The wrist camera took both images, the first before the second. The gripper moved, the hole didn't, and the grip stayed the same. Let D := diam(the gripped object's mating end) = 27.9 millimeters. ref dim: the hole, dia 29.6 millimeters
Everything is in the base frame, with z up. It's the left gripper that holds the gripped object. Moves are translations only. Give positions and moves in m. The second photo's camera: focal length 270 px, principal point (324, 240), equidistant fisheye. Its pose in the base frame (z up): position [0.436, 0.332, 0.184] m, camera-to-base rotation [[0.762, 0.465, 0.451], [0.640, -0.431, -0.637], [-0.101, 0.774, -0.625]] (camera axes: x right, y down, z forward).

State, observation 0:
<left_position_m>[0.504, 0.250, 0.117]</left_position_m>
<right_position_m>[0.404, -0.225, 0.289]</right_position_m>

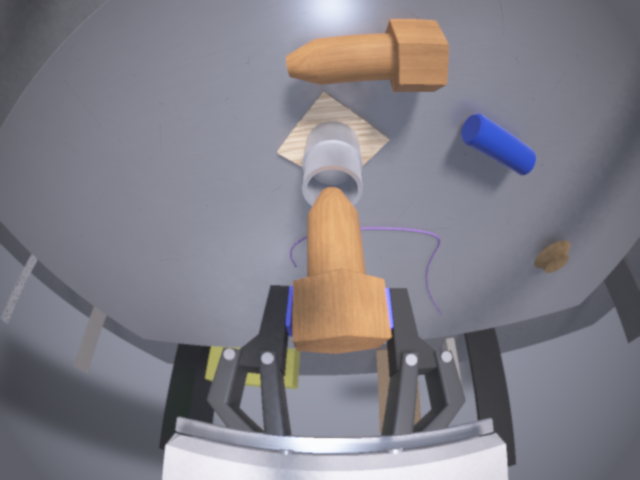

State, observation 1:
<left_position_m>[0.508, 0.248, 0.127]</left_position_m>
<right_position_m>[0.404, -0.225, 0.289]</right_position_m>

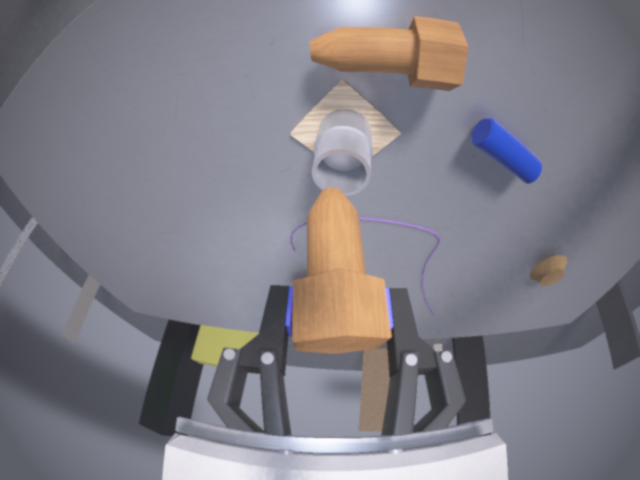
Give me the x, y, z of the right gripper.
[0.404, -0.225, 0.289]
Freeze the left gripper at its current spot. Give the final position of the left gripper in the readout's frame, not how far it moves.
[0.508, 0.248, 0.127]
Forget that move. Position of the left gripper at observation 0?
[0.504, 0.250, 0.117]
